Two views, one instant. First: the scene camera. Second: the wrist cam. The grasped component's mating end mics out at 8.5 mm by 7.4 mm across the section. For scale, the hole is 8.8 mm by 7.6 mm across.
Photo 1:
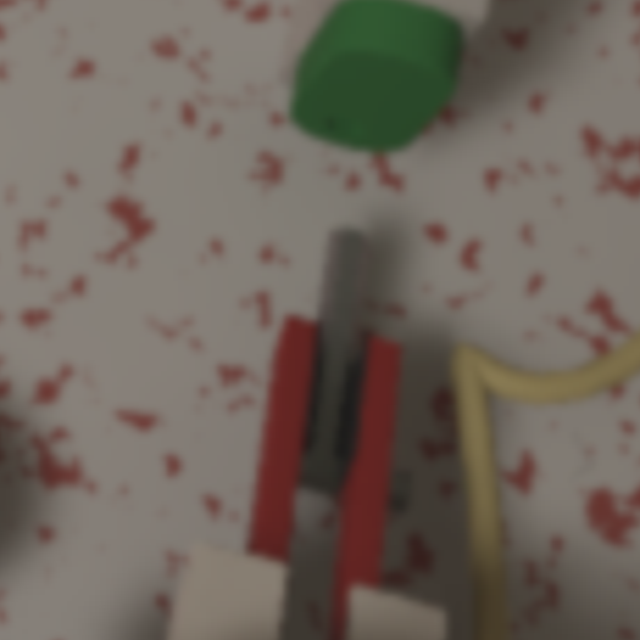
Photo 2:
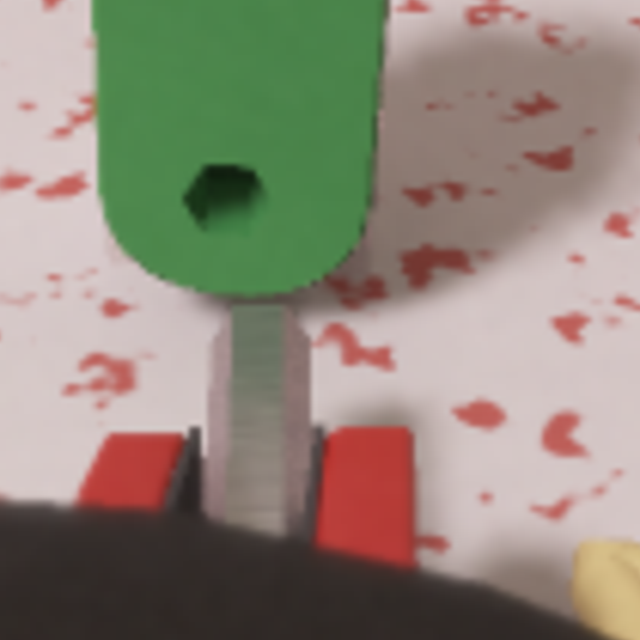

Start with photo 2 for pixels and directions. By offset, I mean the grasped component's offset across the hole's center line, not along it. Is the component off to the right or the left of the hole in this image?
The right

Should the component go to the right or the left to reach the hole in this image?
The left

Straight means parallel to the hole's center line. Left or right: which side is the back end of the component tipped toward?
Right

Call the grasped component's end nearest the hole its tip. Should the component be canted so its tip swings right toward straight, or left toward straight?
Right

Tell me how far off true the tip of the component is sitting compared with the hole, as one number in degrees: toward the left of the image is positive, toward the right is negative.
2°
